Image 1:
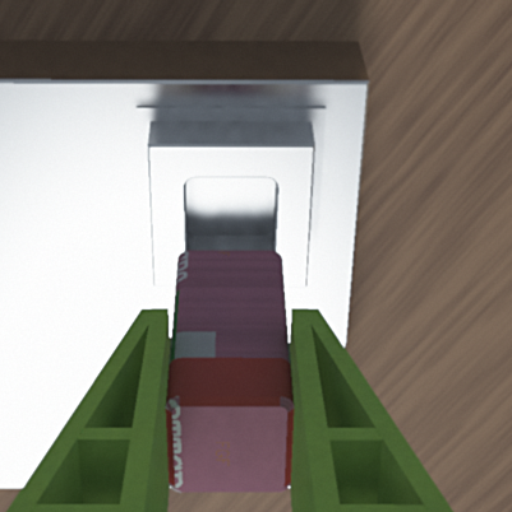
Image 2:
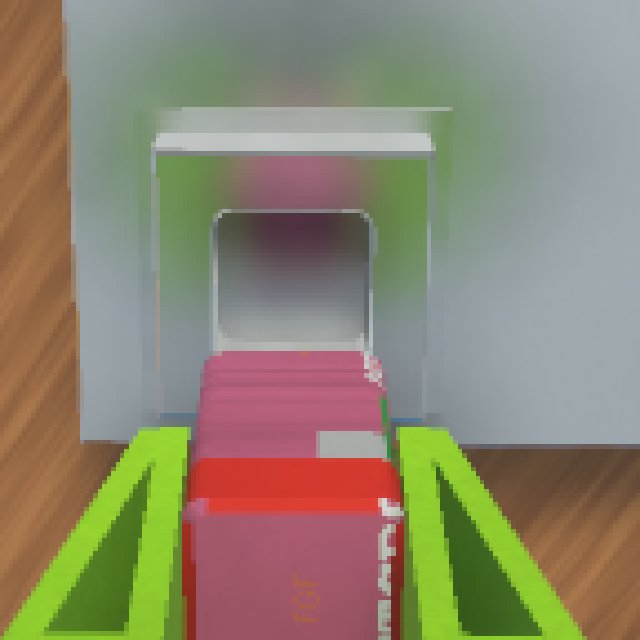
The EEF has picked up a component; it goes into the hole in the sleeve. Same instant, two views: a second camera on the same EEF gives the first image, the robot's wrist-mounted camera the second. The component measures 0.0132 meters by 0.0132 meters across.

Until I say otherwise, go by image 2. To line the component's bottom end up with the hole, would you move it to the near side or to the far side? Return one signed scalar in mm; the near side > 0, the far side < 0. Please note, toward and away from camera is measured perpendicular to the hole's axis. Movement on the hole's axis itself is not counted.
+4.0
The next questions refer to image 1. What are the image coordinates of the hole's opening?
(230, 219)
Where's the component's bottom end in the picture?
(229, 292)
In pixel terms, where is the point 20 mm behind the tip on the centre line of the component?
(229, 387)
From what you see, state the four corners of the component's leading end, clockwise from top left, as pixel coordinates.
(182, 252), (277, 252), (274, 330), (184, 330)
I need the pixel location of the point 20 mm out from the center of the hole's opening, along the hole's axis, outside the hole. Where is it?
(231, 292)
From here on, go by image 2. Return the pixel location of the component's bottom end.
(293, 434)
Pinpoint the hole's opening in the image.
(292, 289)
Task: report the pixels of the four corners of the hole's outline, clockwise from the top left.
(213, 212), (371, 213), (368, 365), (215, 364)
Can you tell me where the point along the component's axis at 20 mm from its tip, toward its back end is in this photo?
(293, 535)
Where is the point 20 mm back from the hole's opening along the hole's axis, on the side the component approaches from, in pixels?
(290, 357)
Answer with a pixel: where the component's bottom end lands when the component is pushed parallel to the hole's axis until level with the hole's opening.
(294, 334)
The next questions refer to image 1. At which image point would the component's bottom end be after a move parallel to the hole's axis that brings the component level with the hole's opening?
(229, 195)
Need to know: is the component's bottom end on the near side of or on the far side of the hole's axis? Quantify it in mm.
4.0 mm to the near side
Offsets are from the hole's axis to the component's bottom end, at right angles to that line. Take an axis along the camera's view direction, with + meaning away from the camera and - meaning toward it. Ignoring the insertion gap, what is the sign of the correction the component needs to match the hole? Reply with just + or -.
+
